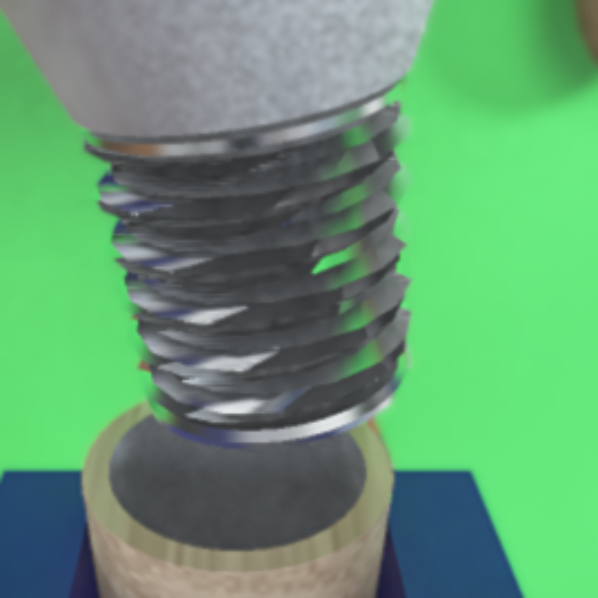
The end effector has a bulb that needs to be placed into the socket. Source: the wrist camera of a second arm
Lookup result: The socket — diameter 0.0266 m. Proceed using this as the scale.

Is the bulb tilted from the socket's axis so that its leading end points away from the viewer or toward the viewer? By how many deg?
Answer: 1 degree toward
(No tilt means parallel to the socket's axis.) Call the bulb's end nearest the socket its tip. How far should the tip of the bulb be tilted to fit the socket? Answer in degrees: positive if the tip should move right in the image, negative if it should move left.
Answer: -8°
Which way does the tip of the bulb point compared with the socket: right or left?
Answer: Right
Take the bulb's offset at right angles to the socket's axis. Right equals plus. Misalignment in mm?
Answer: 3.7 mm
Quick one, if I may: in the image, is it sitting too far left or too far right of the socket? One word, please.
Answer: right
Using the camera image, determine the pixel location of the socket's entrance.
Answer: (237, 463)
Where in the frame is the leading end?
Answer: (276, 379)
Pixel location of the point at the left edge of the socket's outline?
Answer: (109, 461)
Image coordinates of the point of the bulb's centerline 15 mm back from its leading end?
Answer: (256, 224)
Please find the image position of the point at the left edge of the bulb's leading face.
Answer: (156, 392)
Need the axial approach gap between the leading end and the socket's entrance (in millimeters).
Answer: 9.9
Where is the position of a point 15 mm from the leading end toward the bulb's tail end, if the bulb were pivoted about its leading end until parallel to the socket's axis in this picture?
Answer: (281, 224)
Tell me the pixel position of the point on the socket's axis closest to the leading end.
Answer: (237, 380)
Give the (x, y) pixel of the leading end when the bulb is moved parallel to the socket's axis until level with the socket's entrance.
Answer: (273, 461)
